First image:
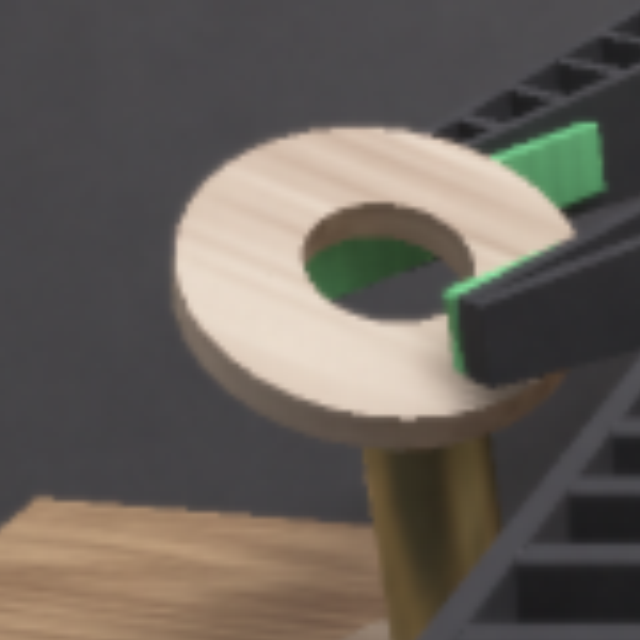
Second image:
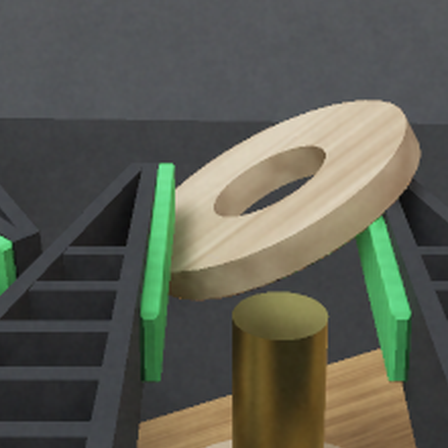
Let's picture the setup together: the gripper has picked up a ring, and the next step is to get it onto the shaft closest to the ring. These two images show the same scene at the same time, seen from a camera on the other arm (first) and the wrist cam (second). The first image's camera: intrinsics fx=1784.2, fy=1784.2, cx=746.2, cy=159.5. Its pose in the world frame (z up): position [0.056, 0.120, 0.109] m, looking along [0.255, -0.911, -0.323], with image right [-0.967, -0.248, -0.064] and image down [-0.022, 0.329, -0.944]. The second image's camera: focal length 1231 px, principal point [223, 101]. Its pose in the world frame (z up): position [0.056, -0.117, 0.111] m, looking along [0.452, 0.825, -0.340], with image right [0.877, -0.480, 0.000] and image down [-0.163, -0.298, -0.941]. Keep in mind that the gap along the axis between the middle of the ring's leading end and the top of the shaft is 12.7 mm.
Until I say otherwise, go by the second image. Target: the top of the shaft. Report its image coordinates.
[280, 315]

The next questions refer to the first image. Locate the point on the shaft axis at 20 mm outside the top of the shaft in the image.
[395, 208]

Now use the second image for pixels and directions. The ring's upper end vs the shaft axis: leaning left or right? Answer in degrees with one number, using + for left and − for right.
28

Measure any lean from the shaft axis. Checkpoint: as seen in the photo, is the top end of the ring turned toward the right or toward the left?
left

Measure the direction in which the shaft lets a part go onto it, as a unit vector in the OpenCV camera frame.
[0.00, 0.94, 0.34]

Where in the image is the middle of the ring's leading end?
[284, 209]

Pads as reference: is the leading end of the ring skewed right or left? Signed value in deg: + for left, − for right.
-27

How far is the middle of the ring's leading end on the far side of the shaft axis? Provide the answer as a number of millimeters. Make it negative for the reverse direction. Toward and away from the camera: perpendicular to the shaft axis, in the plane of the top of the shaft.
2

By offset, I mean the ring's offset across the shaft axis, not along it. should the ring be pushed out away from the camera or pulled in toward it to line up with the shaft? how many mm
pulled in toward the camera, 2 mm

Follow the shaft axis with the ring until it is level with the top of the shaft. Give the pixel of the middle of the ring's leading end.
[283, 306]

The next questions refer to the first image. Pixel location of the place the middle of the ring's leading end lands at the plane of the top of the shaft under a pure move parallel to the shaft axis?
[401, 428]

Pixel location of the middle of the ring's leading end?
[383, 295]

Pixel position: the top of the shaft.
[424, 420]

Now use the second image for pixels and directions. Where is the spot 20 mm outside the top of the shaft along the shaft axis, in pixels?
[282, 158]

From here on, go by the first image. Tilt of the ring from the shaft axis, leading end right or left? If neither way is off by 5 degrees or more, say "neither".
Left

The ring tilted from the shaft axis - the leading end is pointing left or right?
Left
